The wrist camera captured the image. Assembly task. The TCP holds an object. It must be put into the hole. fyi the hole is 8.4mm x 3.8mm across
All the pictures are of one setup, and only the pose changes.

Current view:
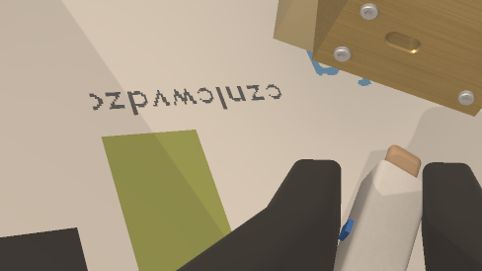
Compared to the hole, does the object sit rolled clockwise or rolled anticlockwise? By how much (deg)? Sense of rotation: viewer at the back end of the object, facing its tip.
Clockwise, 2°
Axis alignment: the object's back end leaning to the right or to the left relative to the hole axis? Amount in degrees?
Left, 13°
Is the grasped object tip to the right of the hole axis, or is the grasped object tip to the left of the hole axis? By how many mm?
0 mm
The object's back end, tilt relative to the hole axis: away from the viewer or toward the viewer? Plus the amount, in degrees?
Toward, 5°
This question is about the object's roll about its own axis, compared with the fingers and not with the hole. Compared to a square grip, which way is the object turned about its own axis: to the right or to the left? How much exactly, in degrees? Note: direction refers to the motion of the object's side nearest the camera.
Right, 28°
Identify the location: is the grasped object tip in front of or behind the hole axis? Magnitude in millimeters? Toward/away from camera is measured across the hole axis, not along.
In front, 3 mm
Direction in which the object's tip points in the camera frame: [0.27, -0.59, 0.76]
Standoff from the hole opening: 36 mm

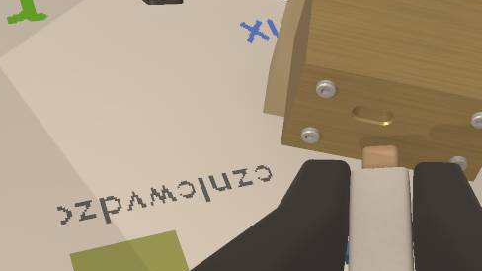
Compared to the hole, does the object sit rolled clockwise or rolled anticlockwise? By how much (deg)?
Anticlockwise, 19°
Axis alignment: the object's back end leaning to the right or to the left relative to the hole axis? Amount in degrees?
Right, 2°
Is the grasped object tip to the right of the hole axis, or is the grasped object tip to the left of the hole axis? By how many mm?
Right, 2 mm
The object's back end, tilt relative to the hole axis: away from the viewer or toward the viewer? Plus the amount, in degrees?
Toward, 1°
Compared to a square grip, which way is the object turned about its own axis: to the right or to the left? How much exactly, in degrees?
Left, 5°
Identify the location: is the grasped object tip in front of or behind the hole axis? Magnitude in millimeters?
0 mm
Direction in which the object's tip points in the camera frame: [0.01, -0.67, 0.74]
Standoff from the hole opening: 10 mm

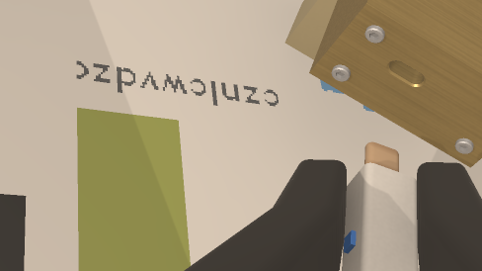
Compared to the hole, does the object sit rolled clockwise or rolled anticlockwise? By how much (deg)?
Anticlockwise, 3°
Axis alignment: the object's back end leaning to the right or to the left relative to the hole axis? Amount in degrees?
Right, 11°
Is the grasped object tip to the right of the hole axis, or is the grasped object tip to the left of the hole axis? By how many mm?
Left, 1 mm
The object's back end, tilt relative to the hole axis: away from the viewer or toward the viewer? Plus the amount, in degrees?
0°
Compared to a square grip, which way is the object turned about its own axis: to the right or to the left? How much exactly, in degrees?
Right, 28°
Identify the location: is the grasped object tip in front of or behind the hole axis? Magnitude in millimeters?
Behind, 2 mm
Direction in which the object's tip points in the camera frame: [0.04, -0.68, 0.73]
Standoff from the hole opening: 21 mm

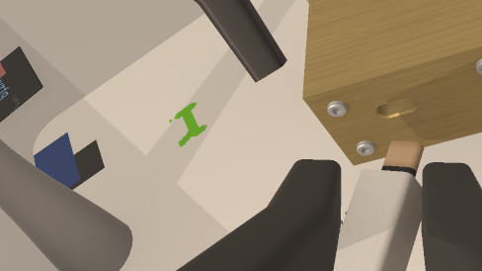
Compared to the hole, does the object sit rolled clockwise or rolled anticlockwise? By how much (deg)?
0°
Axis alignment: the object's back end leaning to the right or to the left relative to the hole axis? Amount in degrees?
Left, 18°
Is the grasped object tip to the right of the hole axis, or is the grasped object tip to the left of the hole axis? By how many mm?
Right, 2 mm
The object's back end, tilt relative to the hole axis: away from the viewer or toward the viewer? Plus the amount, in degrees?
Away, 10°
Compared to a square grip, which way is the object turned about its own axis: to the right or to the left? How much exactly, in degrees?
Left, 25°
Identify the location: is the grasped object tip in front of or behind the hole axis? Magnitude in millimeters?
In front, 5 mm
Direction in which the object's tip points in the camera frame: [0.31, -0.79, 0.52]
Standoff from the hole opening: 13 mm

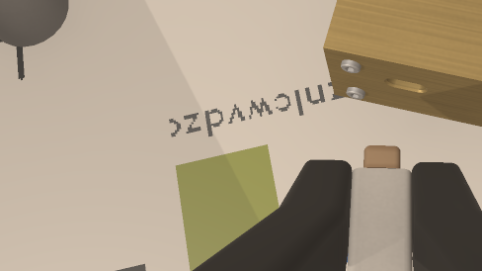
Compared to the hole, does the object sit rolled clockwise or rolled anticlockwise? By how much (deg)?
0°
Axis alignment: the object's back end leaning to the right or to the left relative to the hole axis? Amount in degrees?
Right, 10°
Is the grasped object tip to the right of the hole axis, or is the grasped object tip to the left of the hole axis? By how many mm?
Left, 1 mm
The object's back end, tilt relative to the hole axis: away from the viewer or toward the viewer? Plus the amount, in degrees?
Toward, 24°
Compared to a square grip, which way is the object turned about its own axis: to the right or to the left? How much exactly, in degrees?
0°
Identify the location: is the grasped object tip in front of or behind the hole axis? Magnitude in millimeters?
0 mm
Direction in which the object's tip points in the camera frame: [0.04, -0.68, 0.73]
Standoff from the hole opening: 15 mm

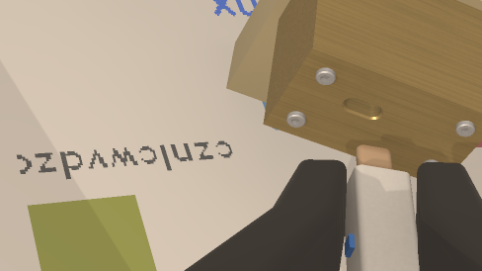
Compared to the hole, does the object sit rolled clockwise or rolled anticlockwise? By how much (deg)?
Anticlockwise, 9°
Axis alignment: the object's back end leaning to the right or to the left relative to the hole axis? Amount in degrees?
Right, 5°
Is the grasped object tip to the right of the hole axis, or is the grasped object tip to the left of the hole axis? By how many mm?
Right, 2 mm
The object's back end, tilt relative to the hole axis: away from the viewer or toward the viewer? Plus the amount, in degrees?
Toward, 2°
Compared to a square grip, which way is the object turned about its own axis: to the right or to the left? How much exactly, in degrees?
Right, 18°
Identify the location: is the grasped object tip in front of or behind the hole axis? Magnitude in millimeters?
In front, 1 mm
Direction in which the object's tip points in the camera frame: [-0.05, -0.66, 0.75]
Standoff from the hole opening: 12 mm

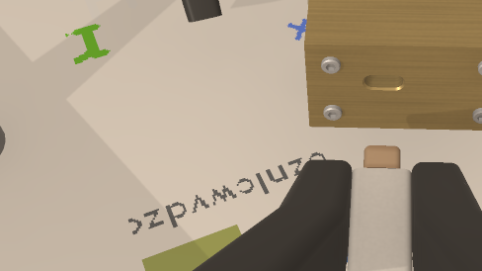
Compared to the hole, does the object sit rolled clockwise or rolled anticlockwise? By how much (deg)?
0°
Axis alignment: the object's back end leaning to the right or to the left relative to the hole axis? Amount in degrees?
0°
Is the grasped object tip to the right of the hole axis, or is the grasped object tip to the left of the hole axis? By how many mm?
0 mm
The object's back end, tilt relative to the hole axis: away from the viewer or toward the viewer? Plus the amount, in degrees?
0°
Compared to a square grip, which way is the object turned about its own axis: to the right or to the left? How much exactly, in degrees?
0°
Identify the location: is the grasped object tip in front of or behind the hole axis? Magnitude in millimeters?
0 mm
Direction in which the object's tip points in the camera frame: [0.04, -0.68, 0.73]
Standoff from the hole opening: 19 mm

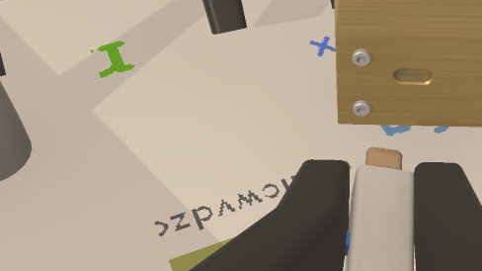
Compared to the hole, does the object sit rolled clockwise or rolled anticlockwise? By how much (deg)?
Clockwise, 9°
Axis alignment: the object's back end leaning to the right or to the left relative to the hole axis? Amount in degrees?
Left, 1°
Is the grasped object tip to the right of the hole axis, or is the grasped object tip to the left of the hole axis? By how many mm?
Left, 6 mm
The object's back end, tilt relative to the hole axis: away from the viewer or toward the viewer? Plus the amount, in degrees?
0°
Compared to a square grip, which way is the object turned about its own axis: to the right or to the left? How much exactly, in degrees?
Right, 9°
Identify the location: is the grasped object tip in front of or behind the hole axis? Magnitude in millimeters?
Behind, 1 mm
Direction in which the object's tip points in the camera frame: [0.06, -0.62, 0.78]
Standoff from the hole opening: 22 mm
